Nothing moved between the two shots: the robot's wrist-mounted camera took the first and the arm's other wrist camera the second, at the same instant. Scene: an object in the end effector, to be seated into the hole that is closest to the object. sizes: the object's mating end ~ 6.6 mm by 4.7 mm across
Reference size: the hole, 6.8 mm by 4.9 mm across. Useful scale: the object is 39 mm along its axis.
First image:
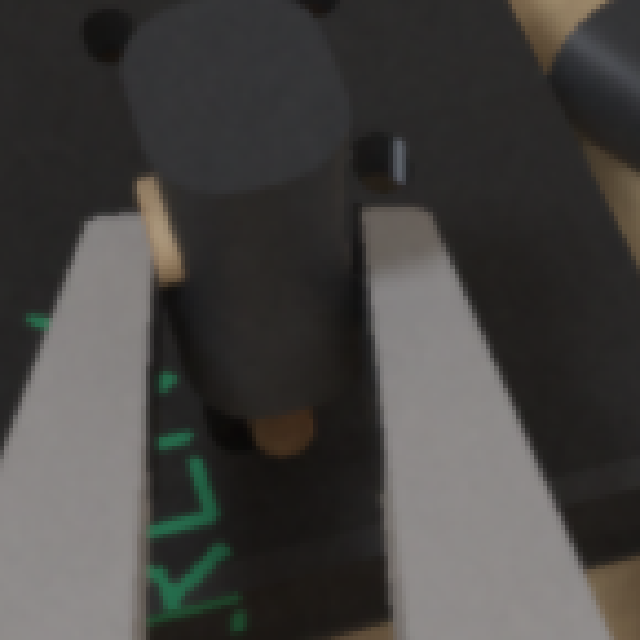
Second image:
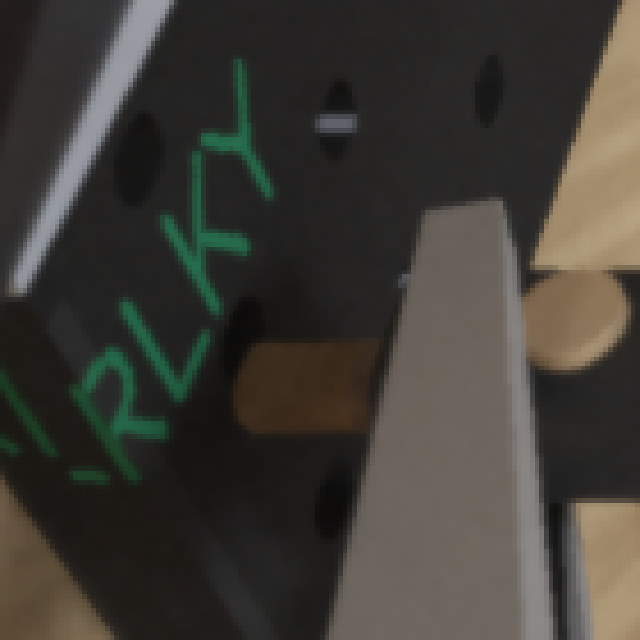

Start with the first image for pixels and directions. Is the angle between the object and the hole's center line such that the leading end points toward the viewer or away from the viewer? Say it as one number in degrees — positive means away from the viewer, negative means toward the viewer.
0.6
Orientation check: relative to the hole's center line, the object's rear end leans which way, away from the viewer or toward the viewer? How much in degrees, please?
Toward, 0.6°
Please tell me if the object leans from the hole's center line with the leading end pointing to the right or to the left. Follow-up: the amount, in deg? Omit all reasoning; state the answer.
Right, 2.6°
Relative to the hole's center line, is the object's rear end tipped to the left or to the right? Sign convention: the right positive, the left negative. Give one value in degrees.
-2.6
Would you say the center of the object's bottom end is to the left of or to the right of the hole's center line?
Right
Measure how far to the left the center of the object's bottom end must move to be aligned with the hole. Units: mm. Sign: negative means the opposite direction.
3
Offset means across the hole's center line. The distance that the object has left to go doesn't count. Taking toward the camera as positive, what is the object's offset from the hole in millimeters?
1 mm
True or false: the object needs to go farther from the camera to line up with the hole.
True
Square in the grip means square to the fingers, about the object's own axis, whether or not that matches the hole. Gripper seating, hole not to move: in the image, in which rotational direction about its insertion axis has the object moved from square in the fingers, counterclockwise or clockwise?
Counterclockwise
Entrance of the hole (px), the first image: [236, 416]
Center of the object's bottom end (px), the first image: [280, 422]
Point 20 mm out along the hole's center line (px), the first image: [223, 258]
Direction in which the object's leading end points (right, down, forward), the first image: [0.10, 0.67, 0.74]
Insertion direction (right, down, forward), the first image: [0.05, 0.68, 0.73]
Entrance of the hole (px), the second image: [243, 340]
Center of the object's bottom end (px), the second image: [254, 386]
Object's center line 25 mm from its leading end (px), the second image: [577, 384]
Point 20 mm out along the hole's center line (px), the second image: [503, 344]
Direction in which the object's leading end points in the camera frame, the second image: [-0.89, 0.07, 0.45]
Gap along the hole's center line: 0 mm
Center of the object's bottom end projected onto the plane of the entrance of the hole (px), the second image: [251, 386]
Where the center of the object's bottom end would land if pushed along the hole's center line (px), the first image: [280, 424]
